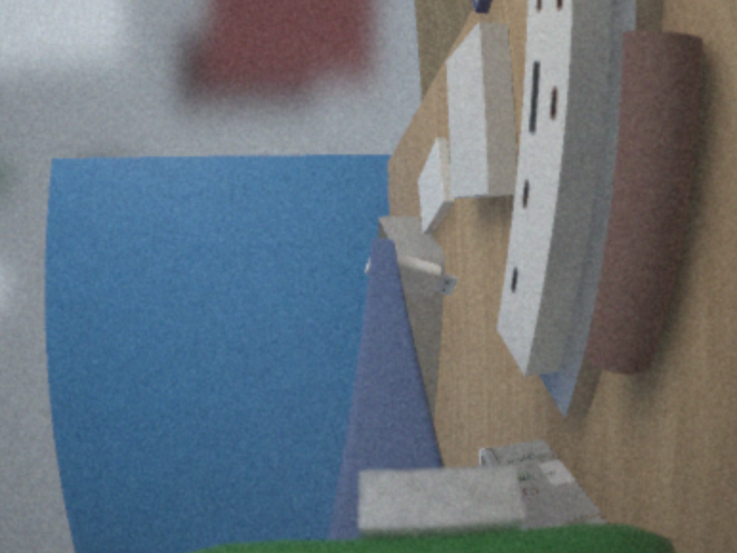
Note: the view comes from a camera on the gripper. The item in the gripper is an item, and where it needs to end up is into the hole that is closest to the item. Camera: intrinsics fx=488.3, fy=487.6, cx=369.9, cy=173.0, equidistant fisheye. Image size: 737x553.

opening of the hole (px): (514, 280)
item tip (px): (453, 286)
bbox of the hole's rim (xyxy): [512, 269, 517, 291]
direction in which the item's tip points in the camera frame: [0.95, 0.30, 0.03]
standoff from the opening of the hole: 24 mm
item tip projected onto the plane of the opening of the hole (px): (515, 282)

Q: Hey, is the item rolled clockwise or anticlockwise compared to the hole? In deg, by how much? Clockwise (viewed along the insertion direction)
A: Can't tell exactly from this view: somewhere between 35° clockwise and 4° anticlockwise. A closer look or another angle would help.

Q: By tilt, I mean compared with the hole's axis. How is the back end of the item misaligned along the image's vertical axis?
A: Tilted up

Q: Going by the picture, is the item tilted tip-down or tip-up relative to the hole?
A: tip-down

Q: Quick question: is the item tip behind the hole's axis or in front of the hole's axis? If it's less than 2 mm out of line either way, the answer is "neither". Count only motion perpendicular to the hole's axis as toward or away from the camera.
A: neither

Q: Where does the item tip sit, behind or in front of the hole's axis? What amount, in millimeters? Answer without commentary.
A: 0 mm
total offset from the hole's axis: 1 mm
